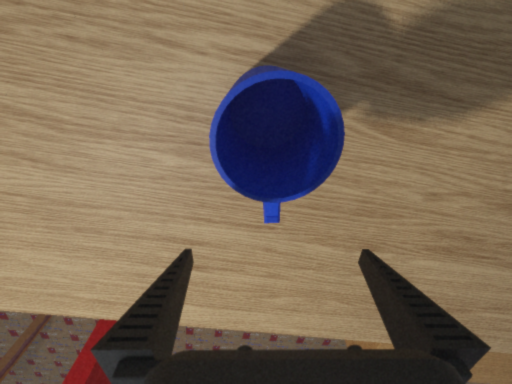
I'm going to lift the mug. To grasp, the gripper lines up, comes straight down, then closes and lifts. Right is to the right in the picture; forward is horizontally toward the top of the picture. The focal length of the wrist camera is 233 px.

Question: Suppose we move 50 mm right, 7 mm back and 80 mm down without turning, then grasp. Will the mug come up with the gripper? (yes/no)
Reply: no
